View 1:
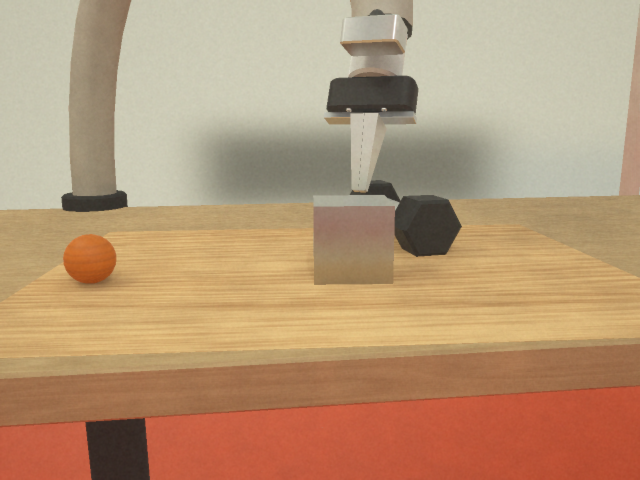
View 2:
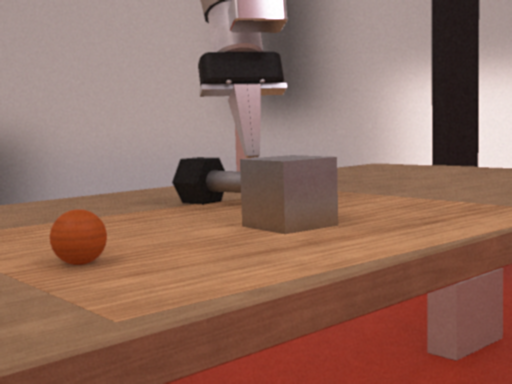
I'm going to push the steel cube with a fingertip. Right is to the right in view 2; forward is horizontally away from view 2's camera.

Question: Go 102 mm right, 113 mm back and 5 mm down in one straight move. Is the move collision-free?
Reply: No
